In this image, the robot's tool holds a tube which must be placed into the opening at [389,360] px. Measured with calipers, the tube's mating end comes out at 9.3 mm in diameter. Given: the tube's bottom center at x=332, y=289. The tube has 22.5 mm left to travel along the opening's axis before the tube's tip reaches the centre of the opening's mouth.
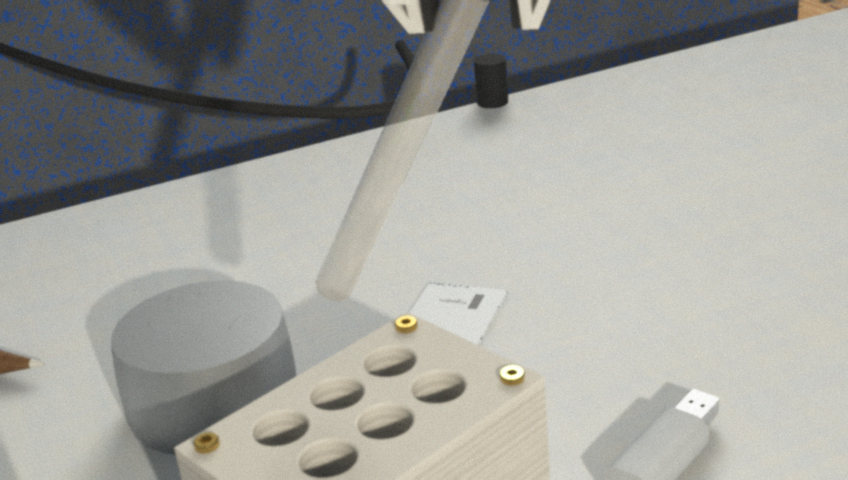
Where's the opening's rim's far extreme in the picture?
x=387, y=346

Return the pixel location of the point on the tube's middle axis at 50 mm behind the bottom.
x=409, y=121

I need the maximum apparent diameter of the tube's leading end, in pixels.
34 px

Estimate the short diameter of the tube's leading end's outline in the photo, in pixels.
20 px

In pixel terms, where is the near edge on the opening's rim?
x=392, y=375

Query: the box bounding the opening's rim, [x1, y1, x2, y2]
[363, 346, 415, 375]

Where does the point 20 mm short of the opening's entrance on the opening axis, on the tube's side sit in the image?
x=380, y=292

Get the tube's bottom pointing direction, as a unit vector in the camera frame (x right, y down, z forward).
[-0.38, 0.77, 0.51]

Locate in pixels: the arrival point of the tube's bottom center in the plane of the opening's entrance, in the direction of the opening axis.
x=343, y=366

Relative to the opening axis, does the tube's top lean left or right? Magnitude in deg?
right, 27°

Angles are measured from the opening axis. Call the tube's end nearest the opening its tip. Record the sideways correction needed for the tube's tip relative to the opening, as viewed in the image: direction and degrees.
Right, 27°

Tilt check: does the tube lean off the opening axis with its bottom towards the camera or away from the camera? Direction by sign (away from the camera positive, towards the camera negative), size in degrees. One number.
9

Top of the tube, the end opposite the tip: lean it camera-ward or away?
Away
